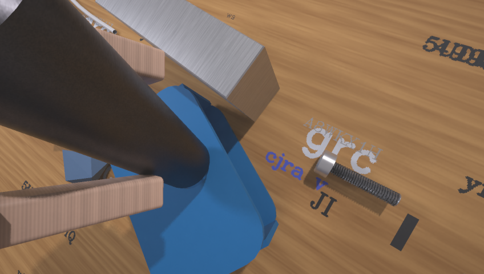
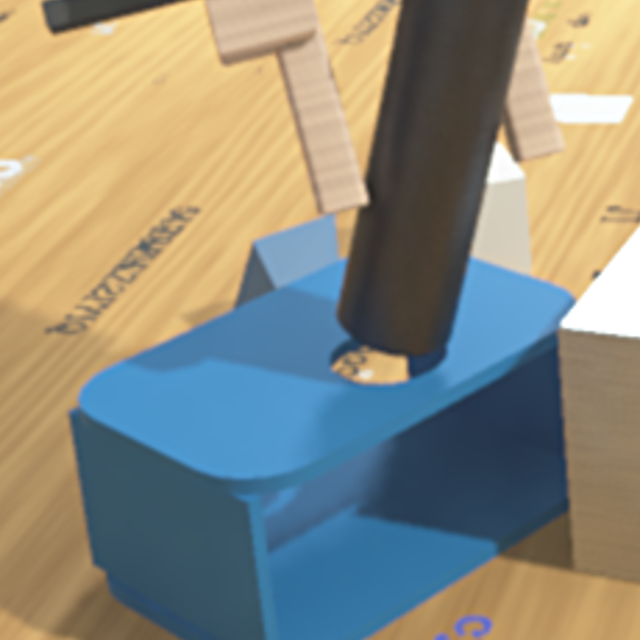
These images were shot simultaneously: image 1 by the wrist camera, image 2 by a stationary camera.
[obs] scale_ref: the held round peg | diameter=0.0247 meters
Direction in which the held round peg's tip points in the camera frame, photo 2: [-0.19, 0.90, 0.38]
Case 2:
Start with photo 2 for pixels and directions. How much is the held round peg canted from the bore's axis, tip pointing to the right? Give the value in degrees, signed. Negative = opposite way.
-15.8
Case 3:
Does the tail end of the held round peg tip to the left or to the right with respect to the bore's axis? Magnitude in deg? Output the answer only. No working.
Right, 15.8°
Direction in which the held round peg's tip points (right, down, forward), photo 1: [0.16, 0.38, 0.91]
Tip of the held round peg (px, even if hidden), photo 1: (186, 163)
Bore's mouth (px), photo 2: (388, 355)
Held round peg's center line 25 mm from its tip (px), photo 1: (161, 146)
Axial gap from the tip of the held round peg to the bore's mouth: 0.73 cm
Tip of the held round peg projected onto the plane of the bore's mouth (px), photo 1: (194, 163)
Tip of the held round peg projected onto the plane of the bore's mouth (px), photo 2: (395, 362)
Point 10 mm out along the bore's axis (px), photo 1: (176, 164)
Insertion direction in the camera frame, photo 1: [0.29, 0.13, 0.95]
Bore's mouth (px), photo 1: (187, 164)
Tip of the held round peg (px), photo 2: (392, 331)
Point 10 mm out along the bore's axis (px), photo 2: (384, 312)
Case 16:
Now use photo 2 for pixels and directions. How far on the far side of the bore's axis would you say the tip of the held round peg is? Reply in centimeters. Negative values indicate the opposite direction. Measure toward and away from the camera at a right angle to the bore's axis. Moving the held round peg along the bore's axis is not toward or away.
-0.39
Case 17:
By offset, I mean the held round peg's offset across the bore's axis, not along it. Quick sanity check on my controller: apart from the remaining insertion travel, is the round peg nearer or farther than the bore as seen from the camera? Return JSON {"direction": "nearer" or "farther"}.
{"direction": "nearer"}
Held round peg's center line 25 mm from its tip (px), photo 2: (415, 225)
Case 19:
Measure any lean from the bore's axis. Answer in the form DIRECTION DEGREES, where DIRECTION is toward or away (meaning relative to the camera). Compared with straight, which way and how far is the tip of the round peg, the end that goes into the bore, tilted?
away 4.8
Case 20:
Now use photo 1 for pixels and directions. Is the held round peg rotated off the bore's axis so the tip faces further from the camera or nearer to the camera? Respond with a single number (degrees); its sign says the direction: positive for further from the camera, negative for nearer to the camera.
7.6
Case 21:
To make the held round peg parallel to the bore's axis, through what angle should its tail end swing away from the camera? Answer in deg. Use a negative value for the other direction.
7.6
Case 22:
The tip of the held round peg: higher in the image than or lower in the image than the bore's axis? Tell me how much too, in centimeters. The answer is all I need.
Higher, 0.06 cm
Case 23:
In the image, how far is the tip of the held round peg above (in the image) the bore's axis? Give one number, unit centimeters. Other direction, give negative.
0.06
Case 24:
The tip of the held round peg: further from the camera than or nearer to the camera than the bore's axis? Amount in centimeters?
Nearer, 0.40 cm
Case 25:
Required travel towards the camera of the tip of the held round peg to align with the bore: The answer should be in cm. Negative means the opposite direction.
-0.40
